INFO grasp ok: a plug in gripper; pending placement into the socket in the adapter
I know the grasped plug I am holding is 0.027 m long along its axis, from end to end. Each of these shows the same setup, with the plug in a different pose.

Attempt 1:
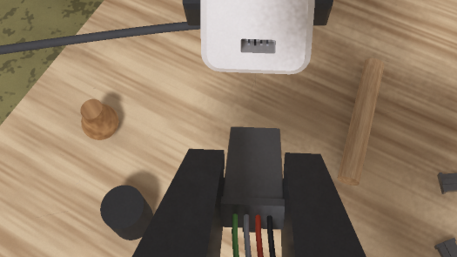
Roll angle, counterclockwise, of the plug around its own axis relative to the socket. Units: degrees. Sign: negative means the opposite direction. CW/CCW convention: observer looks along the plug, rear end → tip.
0
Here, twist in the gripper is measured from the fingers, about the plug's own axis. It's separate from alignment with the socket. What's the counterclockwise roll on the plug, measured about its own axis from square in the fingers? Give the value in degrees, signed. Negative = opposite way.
0
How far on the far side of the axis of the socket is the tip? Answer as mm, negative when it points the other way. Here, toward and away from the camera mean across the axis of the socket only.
0.0
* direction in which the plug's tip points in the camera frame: [0.04, -0.37, 0.93]
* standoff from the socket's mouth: 55.8 mm

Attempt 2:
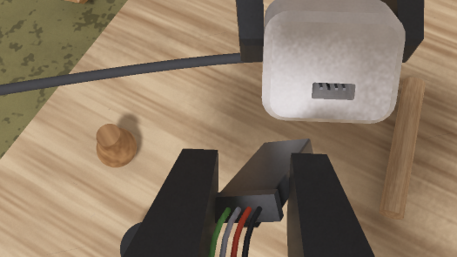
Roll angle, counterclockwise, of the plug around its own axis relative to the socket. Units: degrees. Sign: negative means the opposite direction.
17
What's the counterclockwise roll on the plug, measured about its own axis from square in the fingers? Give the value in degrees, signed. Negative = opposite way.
16
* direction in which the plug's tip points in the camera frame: [0.37, -0.21, 0.91]
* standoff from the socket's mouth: 25.0 mm

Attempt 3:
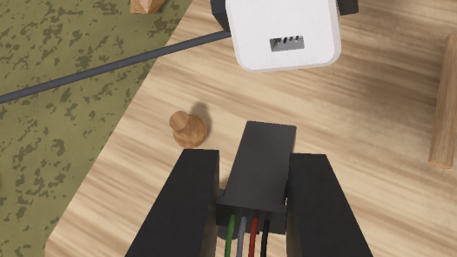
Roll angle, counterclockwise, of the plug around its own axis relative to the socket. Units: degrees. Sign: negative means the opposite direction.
-12
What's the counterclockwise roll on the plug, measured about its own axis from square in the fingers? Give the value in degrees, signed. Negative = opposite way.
1
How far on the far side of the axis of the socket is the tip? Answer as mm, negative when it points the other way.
-4.5
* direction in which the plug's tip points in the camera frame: [0.19, -0.43, 0.88]
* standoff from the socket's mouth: 61.7 mm

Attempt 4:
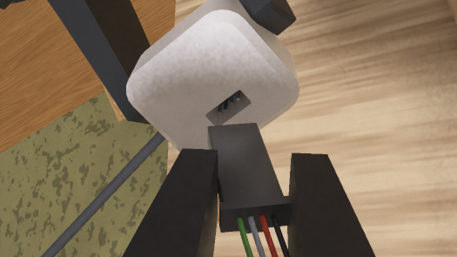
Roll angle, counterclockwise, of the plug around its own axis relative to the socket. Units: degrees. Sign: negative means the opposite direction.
-41
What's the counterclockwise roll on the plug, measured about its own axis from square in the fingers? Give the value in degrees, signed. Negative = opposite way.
0
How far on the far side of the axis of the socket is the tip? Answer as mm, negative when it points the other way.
-0.8
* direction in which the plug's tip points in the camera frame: [-0.17, -0.41, 0.90]
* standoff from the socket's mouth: 11.8 mm

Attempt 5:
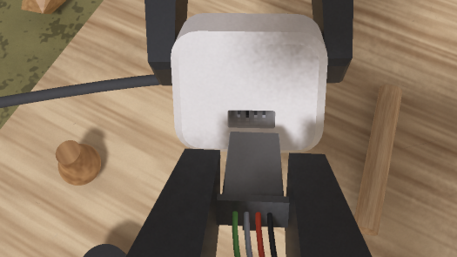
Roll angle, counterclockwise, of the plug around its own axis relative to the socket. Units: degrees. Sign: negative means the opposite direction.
-1
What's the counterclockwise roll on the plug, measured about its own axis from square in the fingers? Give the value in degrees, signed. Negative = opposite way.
0
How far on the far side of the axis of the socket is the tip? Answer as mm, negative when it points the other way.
1.3
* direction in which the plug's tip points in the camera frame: [0.04, -0.30, 0.95]
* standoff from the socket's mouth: 7.5 mm

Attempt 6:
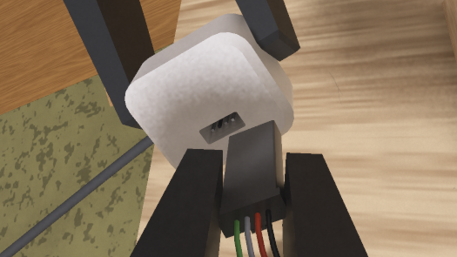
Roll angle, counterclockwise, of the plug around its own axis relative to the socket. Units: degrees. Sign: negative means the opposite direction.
-8
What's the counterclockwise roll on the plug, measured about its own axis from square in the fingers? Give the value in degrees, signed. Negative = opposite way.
26
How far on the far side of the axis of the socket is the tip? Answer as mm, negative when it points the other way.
-6.4
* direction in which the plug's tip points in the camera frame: [0.04, -0.37, 0.93]
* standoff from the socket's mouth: 11.2 mm

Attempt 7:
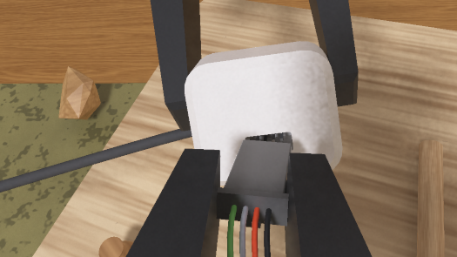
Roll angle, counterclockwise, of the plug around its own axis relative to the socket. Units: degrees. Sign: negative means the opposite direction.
-11
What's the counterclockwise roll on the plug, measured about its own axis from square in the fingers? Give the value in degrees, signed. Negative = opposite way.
0
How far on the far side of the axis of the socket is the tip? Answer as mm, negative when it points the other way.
-1.5
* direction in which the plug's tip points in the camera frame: [0.14, -0.19, 0.97]
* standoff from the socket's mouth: 8.7 mm

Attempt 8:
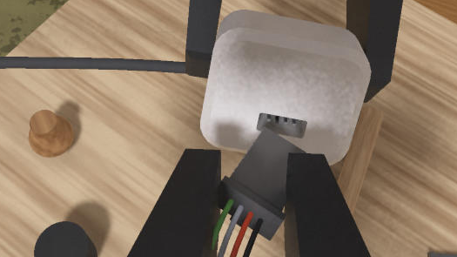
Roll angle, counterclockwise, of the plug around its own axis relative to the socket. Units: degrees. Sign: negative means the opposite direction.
-15
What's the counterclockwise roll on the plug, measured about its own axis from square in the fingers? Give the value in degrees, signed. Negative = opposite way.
-26
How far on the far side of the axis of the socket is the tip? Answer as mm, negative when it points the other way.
2.0
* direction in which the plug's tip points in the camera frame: [0.30, -0.24, 0.92]
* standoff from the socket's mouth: 5.9 mm
